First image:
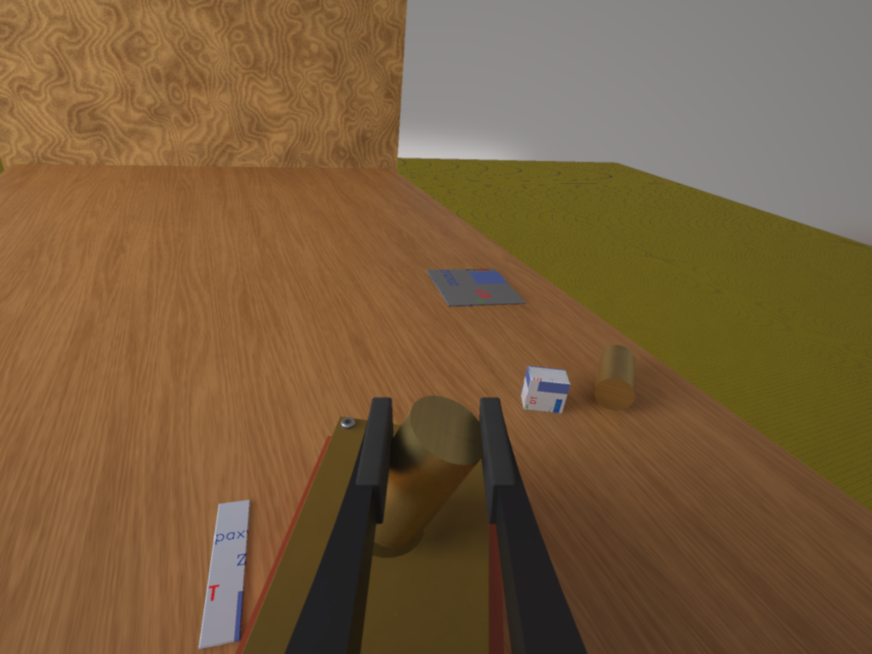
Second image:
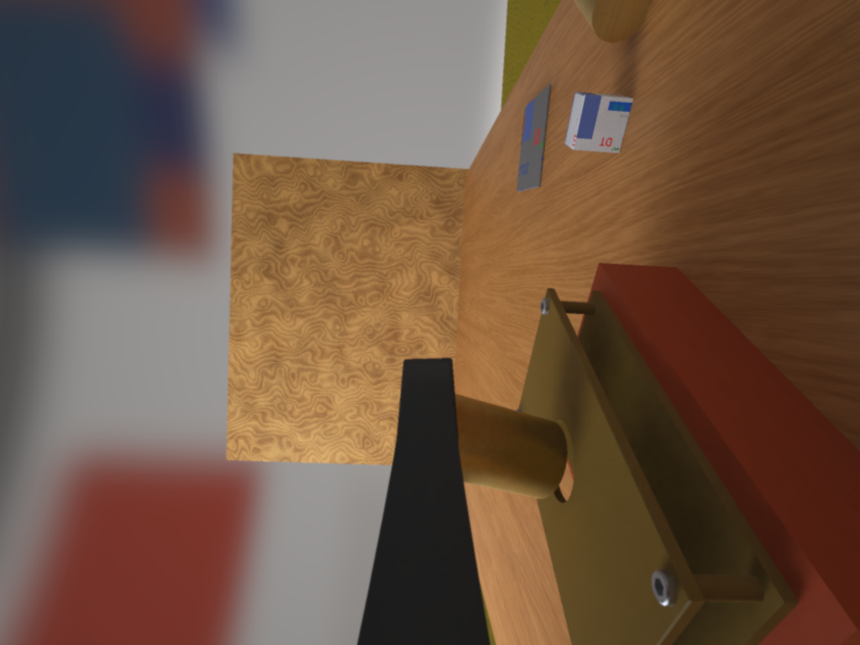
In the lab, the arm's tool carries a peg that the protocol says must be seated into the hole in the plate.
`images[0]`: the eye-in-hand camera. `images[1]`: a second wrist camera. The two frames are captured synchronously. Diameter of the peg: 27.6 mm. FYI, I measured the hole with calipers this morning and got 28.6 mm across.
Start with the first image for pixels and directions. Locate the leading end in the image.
[389, 512]
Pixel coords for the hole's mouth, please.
[388, 523]
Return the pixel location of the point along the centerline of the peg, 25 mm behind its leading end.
[416, 474]
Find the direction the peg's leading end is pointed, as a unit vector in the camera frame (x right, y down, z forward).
[-0.43, 0.74, 0.52]
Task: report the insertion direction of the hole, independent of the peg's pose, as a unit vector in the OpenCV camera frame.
[-0.10, 0.86, 0.49]
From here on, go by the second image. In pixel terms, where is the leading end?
[543, 458]
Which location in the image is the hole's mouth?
[559, 460]
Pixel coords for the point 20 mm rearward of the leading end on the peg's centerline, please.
[494, 446]
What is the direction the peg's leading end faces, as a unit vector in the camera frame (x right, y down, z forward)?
[0.91, 0.29, 0.29]
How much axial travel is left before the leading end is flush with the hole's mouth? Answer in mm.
6.0 mm
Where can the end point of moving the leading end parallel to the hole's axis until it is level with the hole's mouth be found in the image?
[559, 459]
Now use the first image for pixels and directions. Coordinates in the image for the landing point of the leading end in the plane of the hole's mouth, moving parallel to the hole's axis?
[389, 523]
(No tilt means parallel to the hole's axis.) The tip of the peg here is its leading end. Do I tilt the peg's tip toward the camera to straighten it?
Yes.
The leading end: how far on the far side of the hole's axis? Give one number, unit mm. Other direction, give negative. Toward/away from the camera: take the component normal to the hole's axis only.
0.3
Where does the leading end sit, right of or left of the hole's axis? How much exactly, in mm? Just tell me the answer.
0.4 mm right
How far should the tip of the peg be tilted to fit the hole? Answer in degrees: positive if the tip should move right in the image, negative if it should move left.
+19°
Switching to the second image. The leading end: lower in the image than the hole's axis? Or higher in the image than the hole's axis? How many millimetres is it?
0.5 mm higher
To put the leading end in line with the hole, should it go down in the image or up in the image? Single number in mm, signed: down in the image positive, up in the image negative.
0.5
